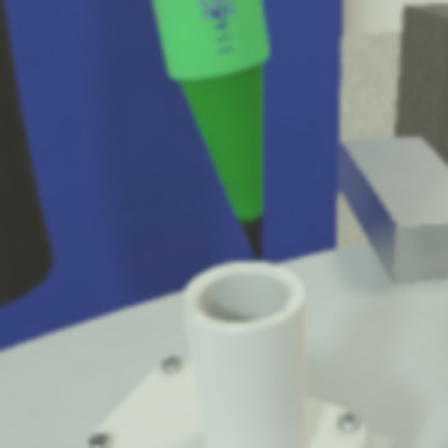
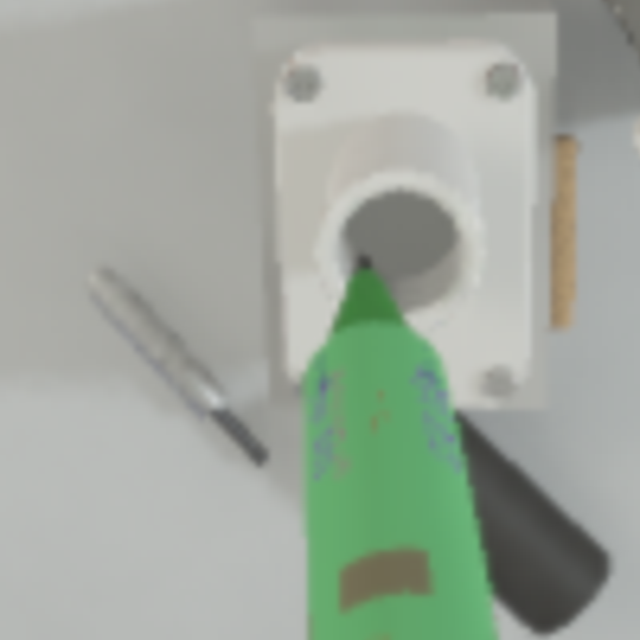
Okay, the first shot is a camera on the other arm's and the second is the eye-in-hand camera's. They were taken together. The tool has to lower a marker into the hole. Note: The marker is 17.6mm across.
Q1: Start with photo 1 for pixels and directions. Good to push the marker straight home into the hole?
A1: Not yet. Swing the marker's back end 7° to the right, pivoting on its leading end. Move the marker 3.6 mm to the left and 4.1 mm toward the viewer. Then guide it straight in.
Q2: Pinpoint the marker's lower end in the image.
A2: (258, 257)
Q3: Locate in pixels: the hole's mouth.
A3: (243, 292)
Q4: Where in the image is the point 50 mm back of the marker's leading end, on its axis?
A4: (210, 16)
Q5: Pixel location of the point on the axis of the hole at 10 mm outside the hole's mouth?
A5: (240, 250)
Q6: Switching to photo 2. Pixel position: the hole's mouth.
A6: (399, 254)
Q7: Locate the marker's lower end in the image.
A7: (361, 259)
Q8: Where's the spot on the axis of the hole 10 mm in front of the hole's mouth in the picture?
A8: (398, 273)
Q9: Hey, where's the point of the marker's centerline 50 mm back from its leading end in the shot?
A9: (379, 420)
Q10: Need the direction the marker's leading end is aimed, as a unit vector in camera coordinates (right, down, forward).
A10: [-0.06, -0.48, 0.87]
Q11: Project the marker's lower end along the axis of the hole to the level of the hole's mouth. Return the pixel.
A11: (363, 249)
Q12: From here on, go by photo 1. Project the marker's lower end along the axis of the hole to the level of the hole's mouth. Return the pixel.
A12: (260, 280)
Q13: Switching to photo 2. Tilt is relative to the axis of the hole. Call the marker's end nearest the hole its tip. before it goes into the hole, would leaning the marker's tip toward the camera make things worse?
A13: yes
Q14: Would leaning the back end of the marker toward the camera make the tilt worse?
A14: No
